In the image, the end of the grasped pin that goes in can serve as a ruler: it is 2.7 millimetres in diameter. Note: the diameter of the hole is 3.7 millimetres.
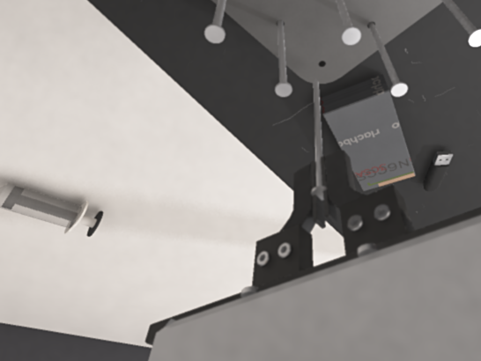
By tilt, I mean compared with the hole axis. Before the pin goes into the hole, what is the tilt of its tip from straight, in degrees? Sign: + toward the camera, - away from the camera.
-7°
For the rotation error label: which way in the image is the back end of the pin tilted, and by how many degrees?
Left, 3°
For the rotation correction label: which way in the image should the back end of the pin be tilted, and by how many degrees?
Right, 3°
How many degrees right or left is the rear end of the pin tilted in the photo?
3° left.
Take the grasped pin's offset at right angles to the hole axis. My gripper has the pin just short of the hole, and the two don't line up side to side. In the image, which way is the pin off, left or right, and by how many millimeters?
Left, 4.4 mm
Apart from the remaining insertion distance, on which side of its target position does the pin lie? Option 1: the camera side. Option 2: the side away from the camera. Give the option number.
2
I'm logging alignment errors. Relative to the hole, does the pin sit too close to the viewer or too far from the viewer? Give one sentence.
It sits too far from the viewer.
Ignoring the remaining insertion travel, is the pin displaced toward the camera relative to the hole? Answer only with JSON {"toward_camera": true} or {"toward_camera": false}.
{"toward_camera": false}
